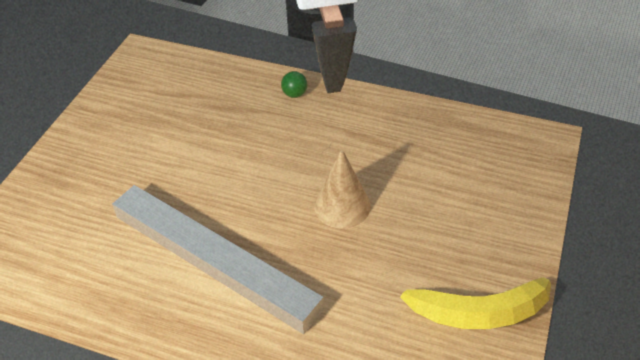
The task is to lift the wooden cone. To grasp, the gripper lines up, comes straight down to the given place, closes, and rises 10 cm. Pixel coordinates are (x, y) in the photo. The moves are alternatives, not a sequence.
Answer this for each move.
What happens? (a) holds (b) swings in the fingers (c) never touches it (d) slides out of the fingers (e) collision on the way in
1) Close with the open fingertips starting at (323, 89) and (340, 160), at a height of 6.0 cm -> e
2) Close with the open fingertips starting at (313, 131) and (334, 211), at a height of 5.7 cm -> c
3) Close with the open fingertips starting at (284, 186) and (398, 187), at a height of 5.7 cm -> c
